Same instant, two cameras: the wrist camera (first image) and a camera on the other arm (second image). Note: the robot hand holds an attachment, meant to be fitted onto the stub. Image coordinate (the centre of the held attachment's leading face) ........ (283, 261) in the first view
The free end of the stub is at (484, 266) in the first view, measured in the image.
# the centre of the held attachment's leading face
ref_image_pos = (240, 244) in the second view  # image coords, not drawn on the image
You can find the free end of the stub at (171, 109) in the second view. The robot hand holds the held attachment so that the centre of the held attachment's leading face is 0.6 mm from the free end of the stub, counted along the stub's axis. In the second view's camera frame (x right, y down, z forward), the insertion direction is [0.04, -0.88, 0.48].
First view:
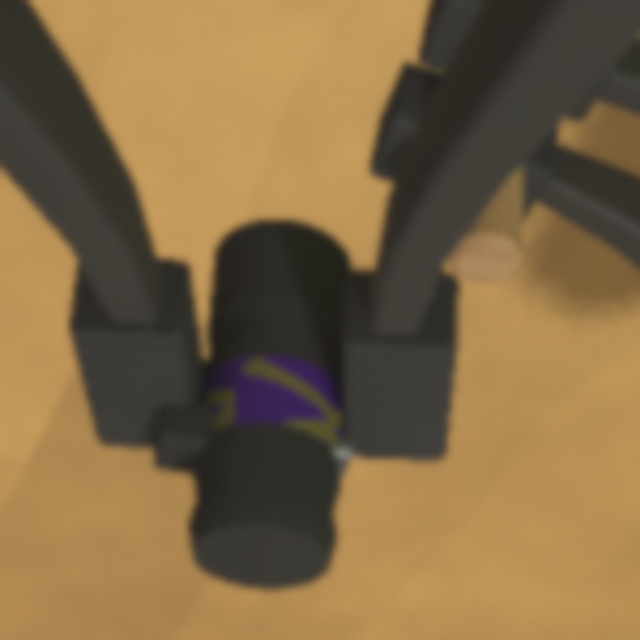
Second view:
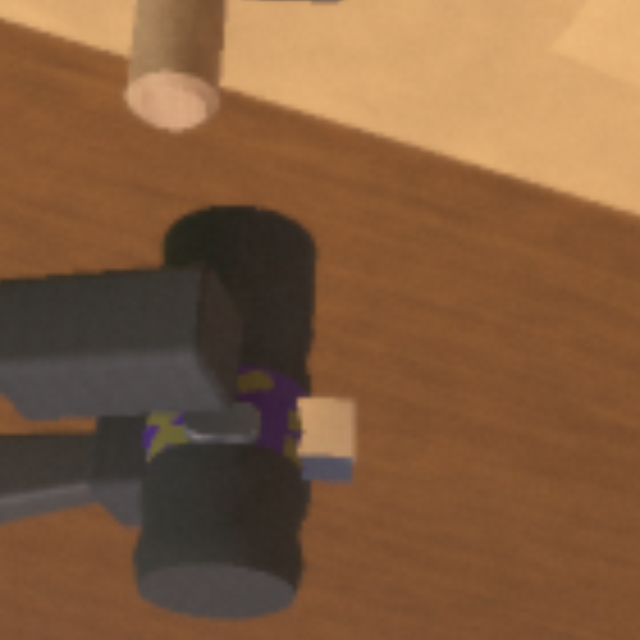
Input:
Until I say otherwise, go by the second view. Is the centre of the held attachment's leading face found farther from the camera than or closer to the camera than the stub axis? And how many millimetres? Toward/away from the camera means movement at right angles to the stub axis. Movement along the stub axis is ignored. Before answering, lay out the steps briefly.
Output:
The second view: leading end at (240, 244), stub at (171, 109)
The first view: leading end at (283, 261), stub at (484, 266)
Let g be the gap along the axis, d the offset away from the second view's camera, and s the offset to the right in the second view
s ≈ 6.6 mm
In the second view it looks 11.2 mm out along the axis: 0.82 g + 0.58 d - 0.02 s = 11.2
In the first view it looks -19.7 mm across the axis (right is positive): -0.92 d - 0.4 s = -19.7
Solving: g = 0.7 mm, d = 18.5 mm
Answer: Farther, 18.5 mm
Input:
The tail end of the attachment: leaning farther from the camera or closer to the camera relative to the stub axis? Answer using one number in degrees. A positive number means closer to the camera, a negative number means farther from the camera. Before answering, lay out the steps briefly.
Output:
If it were straight, the attachment would be seen about 59° from end-on
It's seen about 59° from end-on
Its tail end leans 59 - 59 = 0°
Answer: 0
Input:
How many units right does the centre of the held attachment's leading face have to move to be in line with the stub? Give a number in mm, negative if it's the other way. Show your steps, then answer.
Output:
Leading end at (240, 244), stub at (171, 109)
Gap along the axis ≈ 0.6 mm
Pushed straight on, it lands at (240, 238)
Its miss has a component of 79.3 px right
Scale that way ≈ 12.0 px/mm
Offset = 79.3 / 12.0 = 6.6 mm
Answer: -6.6
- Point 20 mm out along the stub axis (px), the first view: (481, 444)
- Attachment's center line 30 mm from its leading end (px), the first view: (263, 536)
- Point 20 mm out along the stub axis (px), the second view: (150, 332)
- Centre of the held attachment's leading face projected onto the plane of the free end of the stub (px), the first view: (283, 256)
